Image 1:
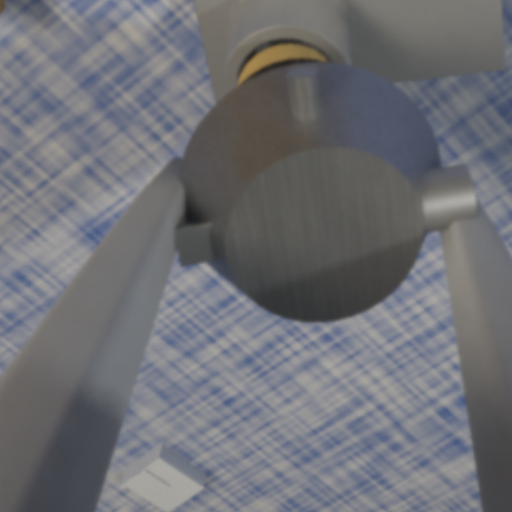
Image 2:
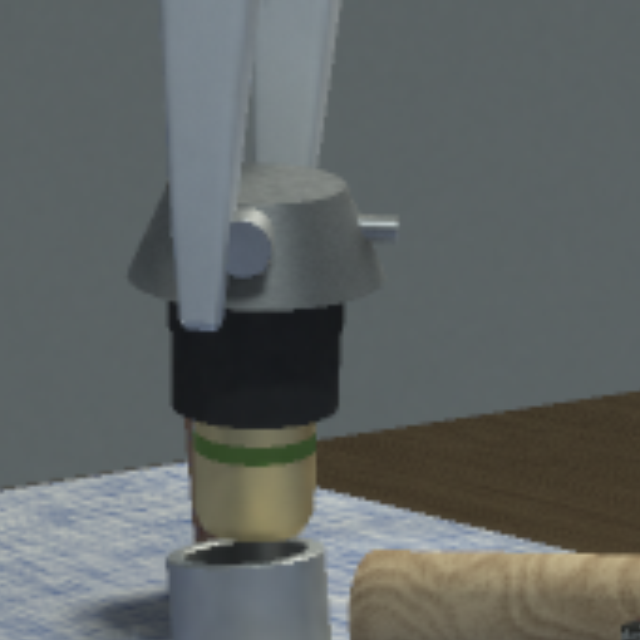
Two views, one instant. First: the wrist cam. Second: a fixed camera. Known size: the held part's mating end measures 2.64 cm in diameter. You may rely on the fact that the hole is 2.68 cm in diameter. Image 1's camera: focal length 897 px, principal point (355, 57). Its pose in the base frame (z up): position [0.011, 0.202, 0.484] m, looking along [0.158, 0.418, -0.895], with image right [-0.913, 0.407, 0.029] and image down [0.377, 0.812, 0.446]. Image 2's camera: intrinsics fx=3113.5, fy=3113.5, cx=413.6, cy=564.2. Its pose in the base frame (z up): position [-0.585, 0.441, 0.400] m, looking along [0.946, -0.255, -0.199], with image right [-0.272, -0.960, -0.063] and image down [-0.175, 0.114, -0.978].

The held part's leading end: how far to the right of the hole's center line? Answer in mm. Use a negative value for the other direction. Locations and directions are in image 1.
-0.4
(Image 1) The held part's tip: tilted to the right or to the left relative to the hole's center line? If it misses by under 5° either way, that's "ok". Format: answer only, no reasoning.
Left
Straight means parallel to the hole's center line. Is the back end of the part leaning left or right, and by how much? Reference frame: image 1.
Right, 7°
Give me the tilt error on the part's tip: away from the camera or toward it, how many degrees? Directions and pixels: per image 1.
Away from the camera, 7°
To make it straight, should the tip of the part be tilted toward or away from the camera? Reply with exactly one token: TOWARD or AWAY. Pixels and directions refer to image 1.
TOWARD
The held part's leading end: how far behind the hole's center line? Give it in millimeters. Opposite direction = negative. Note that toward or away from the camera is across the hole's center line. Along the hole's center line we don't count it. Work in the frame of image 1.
-2.4
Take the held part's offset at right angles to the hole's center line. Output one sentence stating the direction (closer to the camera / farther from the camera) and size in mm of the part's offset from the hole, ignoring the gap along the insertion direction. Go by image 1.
The part is 2.4 mm closer to the camera.
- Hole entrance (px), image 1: (287, 84)
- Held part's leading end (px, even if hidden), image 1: (286, 86)
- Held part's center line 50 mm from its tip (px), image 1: (309, 173)
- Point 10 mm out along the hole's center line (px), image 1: (286, 102)
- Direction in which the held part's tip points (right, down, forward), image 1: [-0.17, -0.34, 0.93]
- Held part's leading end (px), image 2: (254, 525)
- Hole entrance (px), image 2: (245, 551)
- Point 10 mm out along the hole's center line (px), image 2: (241, 506)
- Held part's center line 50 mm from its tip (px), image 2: (256, 303)
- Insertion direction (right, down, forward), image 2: [0.06, 0.98, 0.20]
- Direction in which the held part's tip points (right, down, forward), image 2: [-0.03, 0.94, 0.35]
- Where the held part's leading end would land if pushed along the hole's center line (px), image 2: (256, 550)
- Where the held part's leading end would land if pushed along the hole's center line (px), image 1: (287, 76)
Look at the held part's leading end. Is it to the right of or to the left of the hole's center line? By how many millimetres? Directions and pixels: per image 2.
Right, 2.4 mm
